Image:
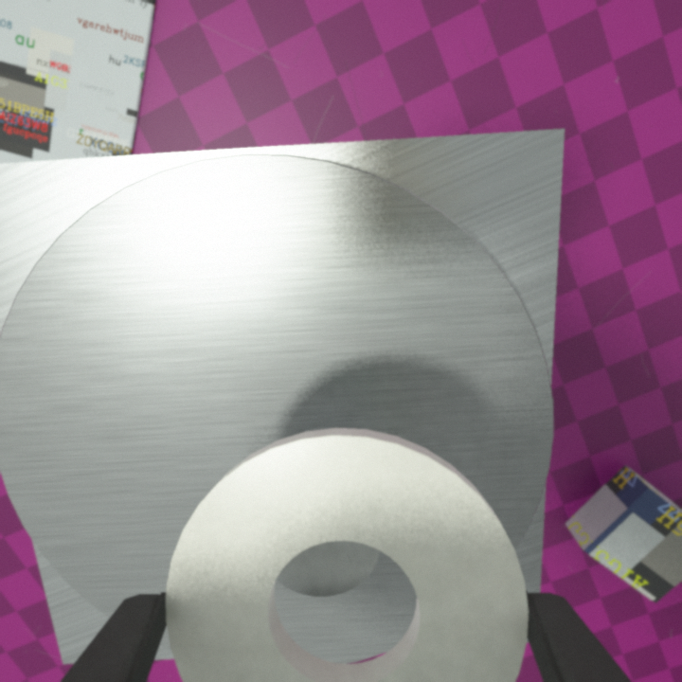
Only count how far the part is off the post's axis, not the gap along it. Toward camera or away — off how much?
1 mm toward the camera.
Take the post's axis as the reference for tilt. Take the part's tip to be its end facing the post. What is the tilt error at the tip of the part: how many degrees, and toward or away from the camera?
12° away from the camera
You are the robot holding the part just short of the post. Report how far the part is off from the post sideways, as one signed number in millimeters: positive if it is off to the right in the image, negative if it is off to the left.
+4 mm
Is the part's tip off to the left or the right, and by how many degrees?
The right, 3°
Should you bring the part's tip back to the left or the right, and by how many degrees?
The left, 3°
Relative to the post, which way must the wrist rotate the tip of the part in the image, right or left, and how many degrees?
Left, 3 degrees
